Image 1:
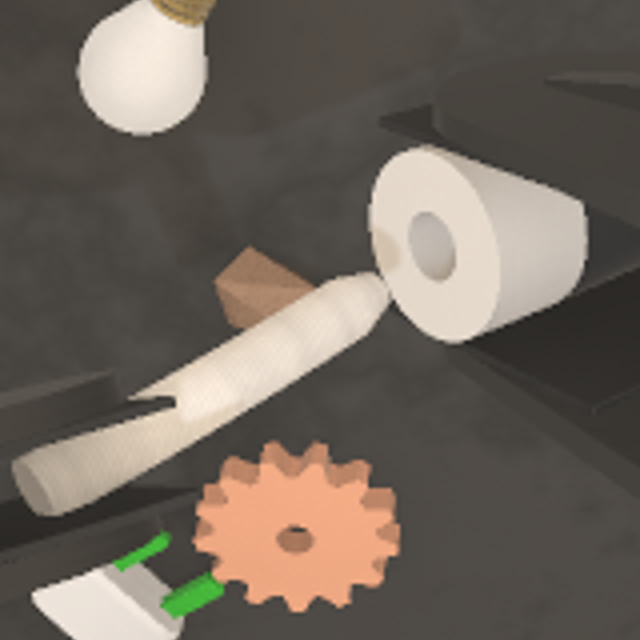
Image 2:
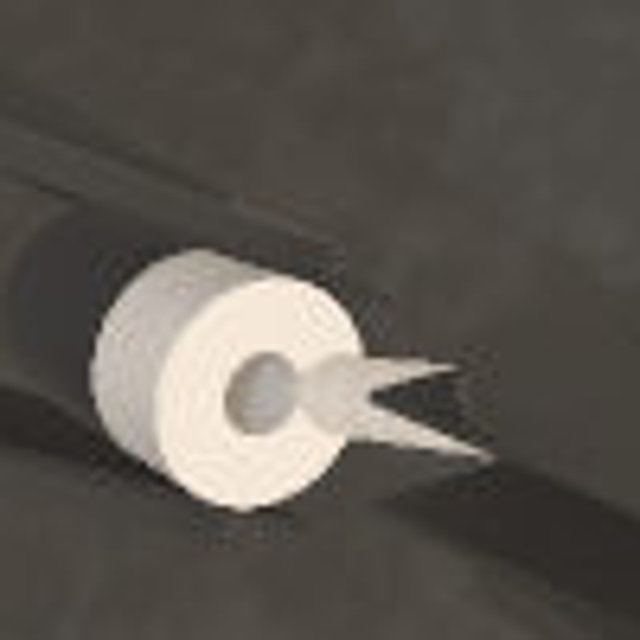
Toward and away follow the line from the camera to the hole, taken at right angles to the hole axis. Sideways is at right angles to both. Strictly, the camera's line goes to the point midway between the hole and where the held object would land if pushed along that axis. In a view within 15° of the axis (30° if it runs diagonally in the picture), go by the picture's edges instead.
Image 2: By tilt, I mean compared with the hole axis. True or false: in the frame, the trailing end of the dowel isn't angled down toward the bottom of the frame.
True
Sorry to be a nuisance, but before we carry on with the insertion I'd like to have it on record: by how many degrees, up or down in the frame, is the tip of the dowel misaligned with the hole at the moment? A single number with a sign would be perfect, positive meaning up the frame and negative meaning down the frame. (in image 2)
-10°
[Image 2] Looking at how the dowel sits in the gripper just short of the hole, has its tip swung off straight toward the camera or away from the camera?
Its tip has swung 7° away from the camera.
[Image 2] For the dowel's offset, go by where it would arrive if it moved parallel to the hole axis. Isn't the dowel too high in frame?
Yes
